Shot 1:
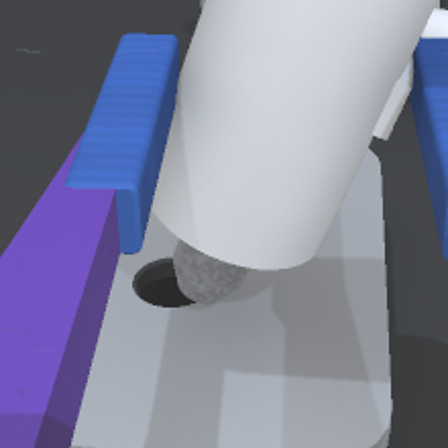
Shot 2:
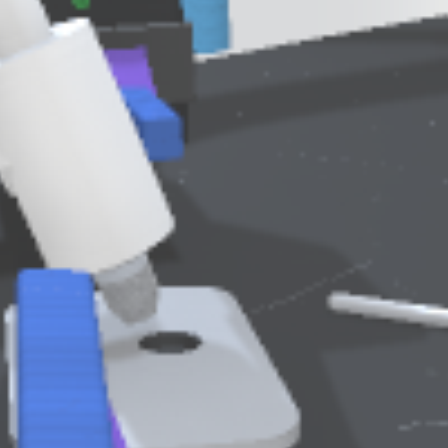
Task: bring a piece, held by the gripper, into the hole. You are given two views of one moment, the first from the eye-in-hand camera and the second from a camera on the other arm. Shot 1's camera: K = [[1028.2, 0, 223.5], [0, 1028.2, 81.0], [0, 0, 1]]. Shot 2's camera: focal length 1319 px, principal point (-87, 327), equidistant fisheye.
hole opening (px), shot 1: (173, 281)
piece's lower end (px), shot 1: (200, 287)
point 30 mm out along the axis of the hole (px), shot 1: (166, 116)
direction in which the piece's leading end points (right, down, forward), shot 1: [-0.31, 0.83, 0.46]
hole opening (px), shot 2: (170, 342)
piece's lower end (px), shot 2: (141, 315)
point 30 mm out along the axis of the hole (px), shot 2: (166, 201)
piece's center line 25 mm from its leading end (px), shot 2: (95, 209)
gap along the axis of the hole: 4 mm
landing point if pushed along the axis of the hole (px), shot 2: (141, 333)
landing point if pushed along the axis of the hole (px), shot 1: (201, 308)
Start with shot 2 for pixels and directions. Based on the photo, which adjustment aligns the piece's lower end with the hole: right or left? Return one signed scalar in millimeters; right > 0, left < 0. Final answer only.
6
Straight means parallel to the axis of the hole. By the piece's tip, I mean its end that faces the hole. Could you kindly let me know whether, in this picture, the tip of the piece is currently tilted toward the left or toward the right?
The tip is tilted toward the right.
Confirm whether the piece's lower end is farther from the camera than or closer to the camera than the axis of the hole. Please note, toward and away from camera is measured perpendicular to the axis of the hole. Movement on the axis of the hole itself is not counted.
farther
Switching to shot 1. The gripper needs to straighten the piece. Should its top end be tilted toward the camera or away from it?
away
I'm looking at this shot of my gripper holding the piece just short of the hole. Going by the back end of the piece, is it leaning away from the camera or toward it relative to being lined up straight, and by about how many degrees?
Toward the camera, 4°
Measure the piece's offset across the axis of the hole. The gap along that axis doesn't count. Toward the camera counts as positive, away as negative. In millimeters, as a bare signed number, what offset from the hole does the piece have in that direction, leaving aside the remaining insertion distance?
7
